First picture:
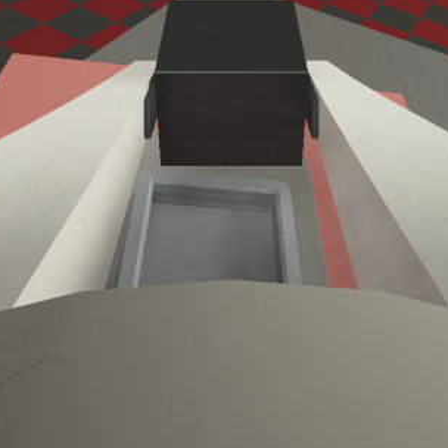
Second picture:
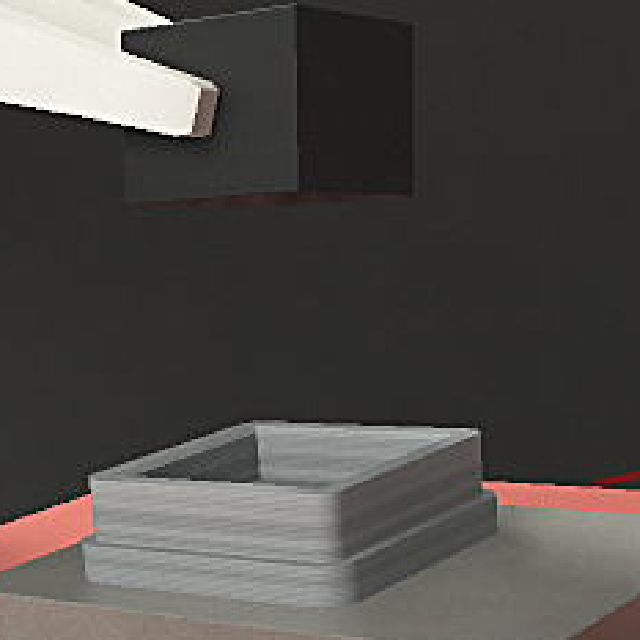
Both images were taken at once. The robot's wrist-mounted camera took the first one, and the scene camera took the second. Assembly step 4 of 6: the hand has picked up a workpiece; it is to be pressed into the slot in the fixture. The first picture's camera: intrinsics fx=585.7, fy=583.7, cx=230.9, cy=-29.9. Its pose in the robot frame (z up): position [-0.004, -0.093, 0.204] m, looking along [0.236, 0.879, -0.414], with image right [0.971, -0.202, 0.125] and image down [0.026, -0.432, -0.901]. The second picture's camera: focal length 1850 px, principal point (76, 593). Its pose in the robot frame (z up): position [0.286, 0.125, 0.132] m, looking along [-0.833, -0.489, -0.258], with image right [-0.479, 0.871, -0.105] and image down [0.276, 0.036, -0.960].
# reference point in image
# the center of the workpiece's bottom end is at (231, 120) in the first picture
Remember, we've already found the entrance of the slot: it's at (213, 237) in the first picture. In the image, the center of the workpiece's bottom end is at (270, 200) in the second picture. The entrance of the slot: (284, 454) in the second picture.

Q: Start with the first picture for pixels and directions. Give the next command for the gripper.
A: Tilt the workpiece's top 7° right, pivoting on its lower end. Then slide it straight in.
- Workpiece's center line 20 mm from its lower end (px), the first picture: (231, 49)
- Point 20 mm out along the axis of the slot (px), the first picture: (222, 180)
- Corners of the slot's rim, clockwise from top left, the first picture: (153, 180), (276, 191), (286, 306), (135, 293)
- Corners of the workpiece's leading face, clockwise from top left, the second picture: (125, 205), (298, 191), (413, 196), (246, 207)
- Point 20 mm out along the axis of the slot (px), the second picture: (274, 323)
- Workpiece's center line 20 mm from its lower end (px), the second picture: (268, 60)
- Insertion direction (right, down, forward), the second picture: [0.11, 0.96, 0.26]
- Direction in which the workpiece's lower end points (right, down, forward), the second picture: [0.03, 0.99, 0.16]
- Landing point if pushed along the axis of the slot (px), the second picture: (289, 454)
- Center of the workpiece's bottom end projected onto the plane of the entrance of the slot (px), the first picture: (213, 234)
